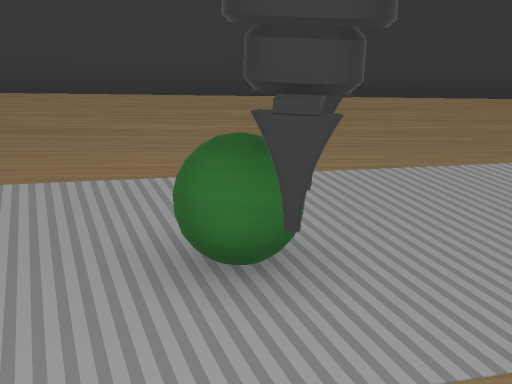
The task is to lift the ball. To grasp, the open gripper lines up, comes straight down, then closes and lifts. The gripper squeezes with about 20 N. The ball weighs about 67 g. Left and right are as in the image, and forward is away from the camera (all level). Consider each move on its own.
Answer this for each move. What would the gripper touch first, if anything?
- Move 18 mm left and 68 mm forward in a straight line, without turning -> The ball
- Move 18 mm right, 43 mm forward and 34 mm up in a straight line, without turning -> Nothing
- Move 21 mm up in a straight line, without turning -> Nothing
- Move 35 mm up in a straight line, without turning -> Nothing
